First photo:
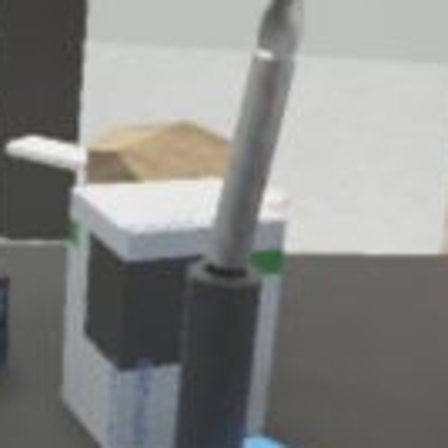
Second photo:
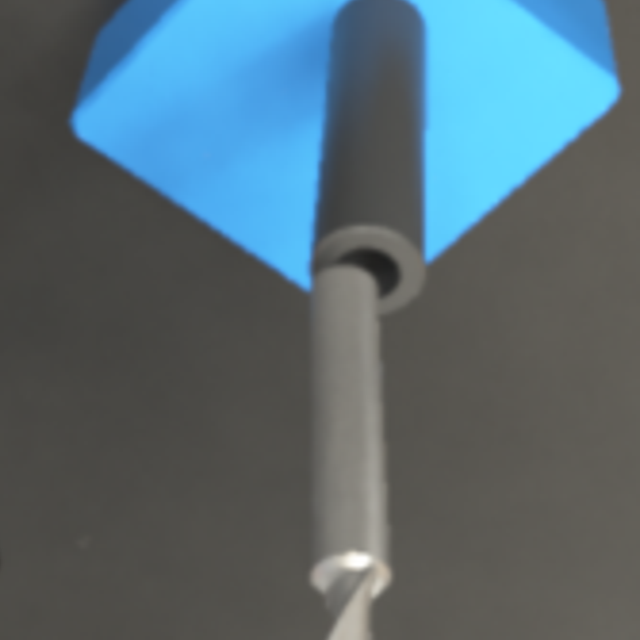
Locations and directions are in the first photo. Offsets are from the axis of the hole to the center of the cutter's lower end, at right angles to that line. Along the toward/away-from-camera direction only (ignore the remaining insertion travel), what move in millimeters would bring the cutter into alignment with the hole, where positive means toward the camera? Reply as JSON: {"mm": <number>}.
{"mm": -2}
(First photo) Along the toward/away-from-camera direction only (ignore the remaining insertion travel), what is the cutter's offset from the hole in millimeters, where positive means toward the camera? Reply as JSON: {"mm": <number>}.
{"mm": 2}
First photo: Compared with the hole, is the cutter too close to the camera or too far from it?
Too close
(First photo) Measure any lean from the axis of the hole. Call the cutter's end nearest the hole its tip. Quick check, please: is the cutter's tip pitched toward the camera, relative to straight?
Yes
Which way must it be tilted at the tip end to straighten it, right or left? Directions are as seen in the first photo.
right
